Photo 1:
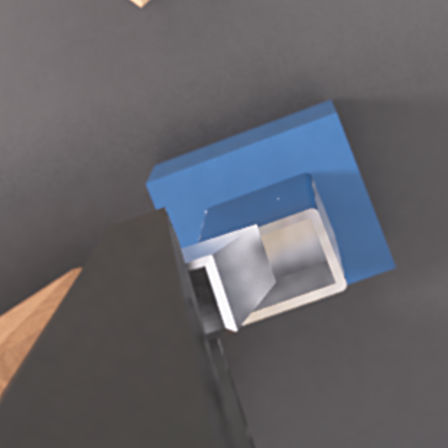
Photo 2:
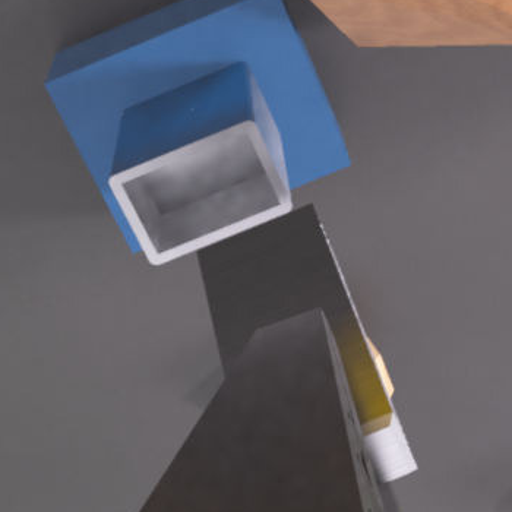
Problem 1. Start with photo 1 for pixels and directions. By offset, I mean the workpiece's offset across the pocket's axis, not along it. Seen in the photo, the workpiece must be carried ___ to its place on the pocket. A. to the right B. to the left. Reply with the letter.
A
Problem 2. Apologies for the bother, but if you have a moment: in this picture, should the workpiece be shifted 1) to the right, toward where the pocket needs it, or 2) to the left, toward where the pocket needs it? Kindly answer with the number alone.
1
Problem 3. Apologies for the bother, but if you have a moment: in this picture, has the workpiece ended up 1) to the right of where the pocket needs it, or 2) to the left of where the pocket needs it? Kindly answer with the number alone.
2
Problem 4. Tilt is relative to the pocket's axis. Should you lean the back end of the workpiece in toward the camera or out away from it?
away
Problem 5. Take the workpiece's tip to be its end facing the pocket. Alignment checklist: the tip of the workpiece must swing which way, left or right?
left
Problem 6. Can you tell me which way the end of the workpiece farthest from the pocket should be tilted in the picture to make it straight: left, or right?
Right
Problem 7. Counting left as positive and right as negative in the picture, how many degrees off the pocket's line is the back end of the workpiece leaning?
8°
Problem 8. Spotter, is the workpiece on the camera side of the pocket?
Yes
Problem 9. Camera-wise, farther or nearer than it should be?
Nearer
